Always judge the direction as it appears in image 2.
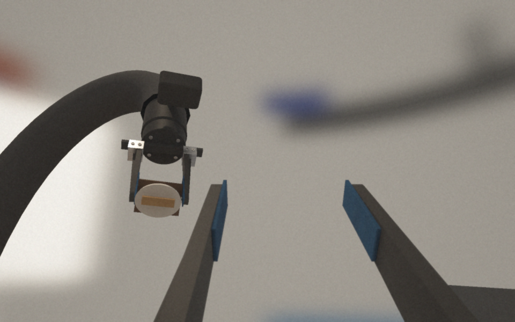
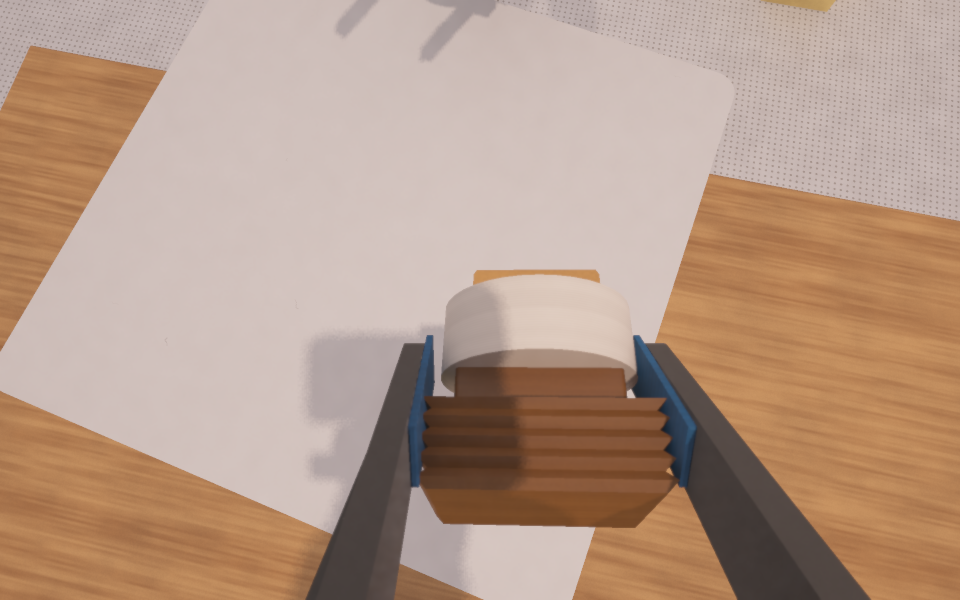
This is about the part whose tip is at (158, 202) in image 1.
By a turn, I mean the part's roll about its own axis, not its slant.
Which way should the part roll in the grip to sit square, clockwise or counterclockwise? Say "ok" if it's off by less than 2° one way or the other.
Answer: Clockwise

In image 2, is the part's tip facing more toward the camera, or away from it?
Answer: Away
